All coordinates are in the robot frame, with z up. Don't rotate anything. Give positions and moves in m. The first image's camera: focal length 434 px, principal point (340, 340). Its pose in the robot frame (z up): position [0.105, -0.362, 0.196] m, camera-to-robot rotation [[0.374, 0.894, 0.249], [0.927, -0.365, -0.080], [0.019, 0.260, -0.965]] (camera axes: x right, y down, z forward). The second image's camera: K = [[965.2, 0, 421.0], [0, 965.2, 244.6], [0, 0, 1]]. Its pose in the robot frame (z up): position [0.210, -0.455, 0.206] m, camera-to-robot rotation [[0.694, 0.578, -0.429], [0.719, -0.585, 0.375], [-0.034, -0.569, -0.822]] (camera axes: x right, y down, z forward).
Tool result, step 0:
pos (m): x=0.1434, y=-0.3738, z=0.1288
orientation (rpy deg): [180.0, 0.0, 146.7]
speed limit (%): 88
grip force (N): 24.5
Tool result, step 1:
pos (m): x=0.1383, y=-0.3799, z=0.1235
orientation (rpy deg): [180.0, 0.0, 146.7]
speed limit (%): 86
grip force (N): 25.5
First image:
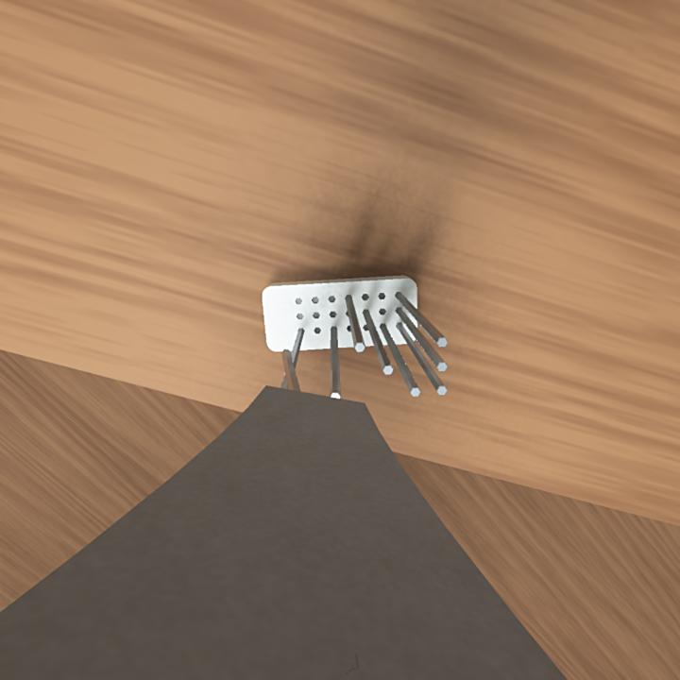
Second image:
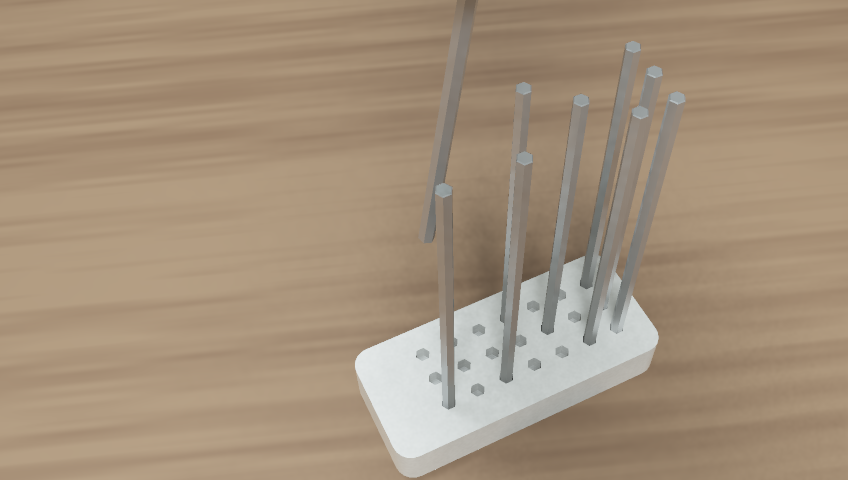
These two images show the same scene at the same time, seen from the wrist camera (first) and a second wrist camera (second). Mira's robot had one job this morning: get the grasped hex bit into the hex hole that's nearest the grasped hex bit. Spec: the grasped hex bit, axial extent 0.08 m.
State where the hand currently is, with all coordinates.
x=0.1383, y=-0.3799, z=0.1235
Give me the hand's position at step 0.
x=0.1434, y=-0.3738, z=0.1288
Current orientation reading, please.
[180.0, 0.0, 146.7]
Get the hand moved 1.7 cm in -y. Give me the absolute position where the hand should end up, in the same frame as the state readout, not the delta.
x=0.1383, y=-0.3969, z=0.1235
